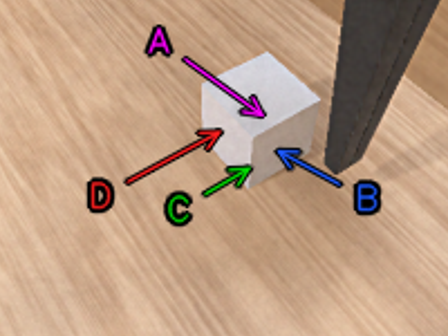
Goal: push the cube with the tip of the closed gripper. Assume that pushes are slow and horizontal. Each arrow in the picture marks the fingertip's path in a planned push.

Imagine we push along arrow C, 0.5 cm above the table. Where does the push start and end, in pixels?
From [205, 194] to [248, 168]

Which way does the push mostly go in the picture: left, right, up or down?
right

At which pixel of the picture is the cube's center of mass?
[257, 120]

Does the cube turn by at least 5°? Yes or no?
Yes
